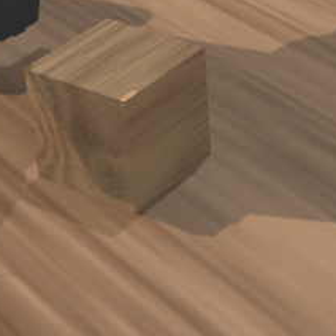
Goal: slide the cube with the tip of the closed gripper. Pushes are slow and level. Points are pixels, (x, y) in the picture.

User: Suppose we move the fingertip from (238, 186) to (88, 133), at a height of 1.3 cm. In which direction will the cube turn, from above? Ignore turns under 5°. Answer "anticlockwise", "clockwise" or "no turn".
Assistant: clockwise
